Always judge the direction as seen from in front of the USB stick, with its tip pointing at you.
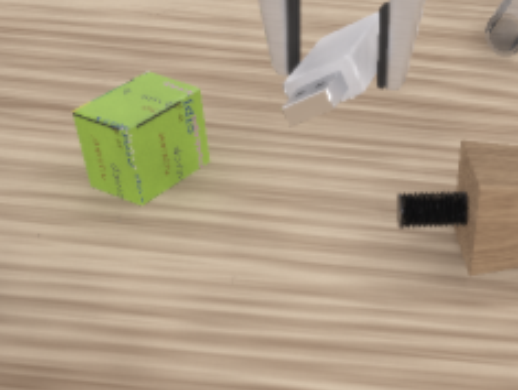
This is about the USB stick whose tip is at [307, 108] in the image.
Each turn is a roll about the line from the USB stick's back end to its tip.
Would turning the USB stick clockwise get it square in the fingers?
yes
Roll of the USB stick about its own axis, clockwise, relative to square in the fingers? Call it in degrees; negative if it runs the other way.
-28
